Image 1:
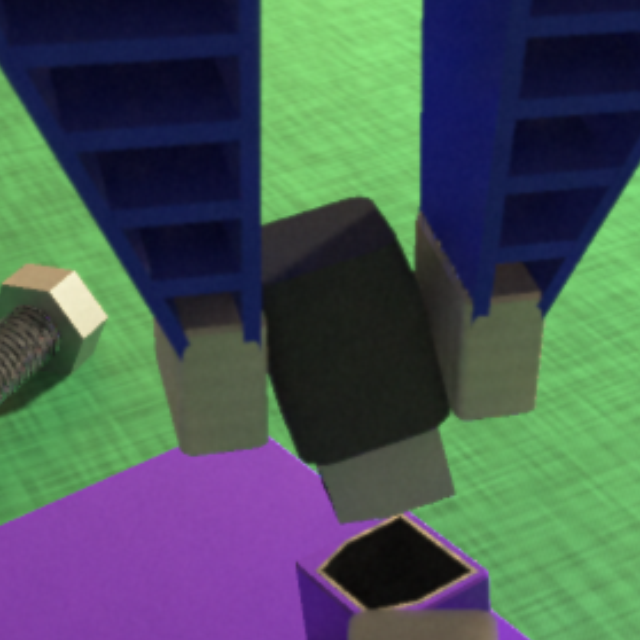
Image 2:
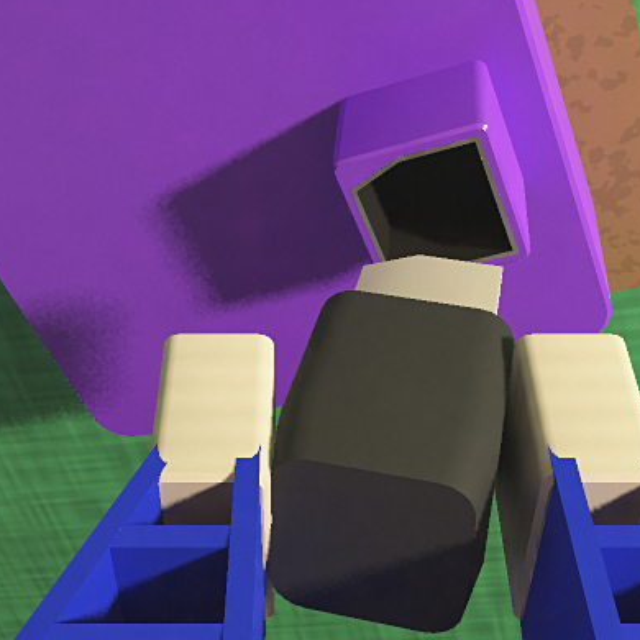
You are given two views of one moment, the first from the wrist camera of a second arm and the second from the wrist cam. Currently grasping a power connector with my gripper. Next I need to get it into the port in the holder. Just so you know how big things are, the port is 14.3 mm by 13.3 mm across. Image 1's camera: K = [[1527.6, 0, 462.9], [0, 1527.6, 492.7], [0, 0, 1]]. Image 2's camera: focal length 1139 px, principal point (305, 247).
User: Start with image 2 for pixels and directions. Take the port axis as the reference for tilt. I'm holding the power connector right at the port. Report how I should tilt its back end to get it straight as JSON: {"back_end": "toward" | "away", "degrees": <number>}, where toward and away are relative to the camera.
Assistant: {"back_end": "away", "degrees": 5.9}

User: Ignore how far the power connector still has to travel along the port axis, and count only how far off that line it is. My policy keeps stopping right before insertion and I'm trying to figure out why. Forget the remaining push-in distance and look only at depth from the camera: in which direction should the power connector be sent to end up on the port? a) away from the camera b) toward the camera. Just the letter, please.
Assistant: b

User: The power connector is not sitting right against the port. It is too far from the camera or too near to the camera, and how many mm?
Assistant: Too far from the camera, by 2 mm.

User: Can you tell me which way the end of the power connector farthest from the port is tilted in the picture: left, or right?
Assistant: Left

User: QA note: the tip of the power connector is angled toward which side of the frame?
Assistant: Right

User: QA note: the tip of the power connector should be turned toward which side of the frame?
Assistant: Left

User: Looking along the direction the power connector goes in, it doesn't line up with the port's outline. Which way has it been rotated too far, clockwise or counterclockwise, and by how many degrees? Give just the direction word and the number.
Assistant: clockwise 21.5

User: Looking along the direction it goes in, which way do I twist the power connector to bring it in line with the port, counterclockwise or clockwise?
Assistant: Twist it 21.5° counterclockwise.
